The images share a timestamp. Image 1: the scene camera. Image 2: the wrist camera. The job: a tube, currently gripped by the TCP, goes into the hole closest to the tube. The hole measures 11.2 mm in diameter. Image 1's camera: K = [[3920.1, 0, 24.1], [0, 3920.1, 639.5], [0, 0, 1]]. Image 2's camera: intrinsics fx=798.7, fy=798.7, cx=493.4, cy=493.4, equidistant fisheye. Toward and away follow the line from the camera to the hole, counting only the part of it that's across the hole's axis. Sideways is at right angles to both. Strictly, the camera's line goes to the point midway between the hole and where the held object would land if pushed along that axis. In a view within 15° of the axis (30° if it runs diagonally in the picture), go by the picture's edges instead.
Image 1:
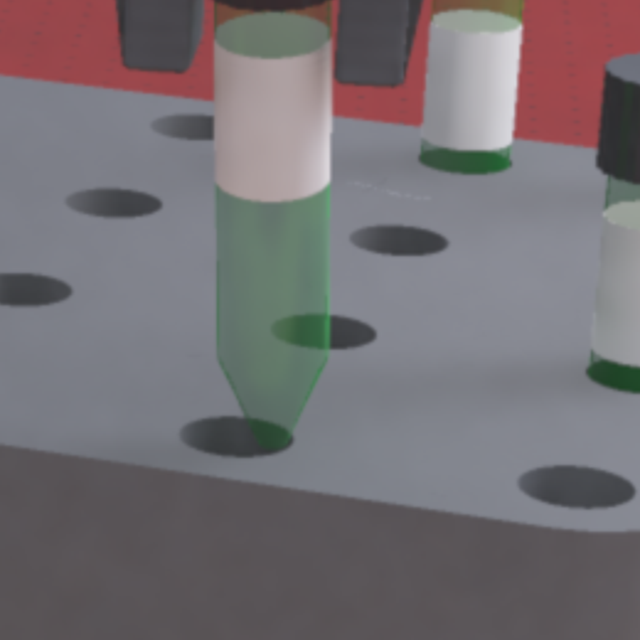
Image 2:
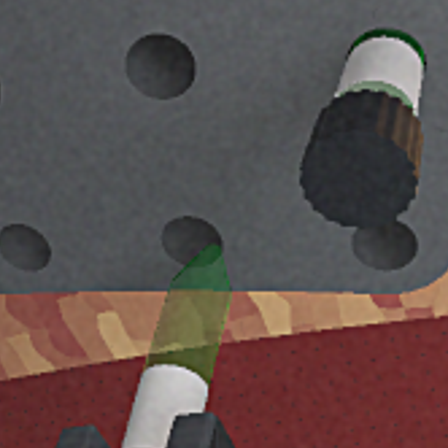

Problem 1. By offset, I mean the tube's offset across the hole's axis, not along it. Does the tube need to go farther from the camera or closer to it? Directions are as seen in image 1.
Farther from the camera, by 2.1 mm.
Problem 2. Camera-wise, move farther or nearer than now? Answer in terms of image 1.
Farther
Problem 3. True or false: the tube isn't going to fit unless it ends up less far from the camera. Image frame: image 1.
False
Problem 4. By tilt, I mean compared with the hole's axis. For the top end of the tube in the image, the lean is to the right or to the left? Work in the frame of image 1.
left
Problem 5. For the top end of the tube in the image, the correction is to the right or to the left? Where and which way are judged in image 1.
right
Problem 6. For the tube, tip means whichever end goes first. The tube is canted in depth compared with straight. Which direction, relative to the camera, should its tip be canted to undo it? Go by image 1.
Toward the camera
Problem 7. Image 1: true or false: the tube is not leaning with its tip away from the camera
false
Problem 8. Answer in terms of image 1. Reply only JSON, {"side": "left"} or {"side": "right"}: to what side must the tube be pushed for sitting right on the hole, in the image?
{"side": "left"}
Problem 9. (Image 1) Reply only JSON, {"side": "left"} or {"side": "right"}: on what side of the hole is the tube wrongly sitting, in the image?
{"side": "right"}
